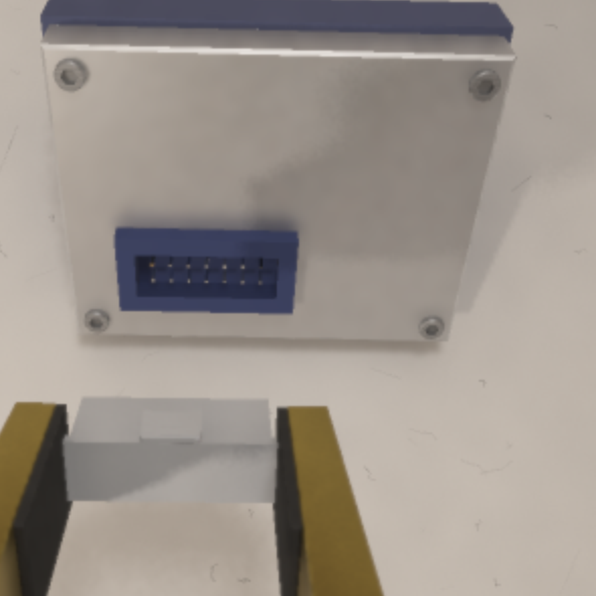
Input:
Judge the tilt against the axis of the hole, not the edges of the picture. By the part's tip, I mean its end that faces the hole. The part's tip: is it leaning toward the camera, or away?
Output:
away
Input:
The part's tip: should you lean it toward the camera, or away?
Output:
toward
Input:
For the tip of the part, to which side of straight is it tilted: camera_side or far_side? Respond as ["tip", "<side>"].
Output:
["tip", "far_side"]
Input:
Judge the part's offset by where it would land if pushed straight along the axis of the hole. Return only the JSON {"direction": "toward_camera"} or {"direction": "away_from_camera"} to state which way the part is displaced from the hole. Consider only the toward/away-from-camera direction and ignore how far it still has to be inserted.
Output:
{"direction": "toward_camera"}
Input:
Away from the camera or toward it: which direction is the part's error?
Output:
Toward the camera.
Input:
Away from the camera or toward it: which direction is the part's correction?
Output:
Away from the camera.
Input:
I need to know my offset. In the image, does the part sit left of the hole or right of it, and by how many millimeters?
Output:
Left of it, 4.1 mm
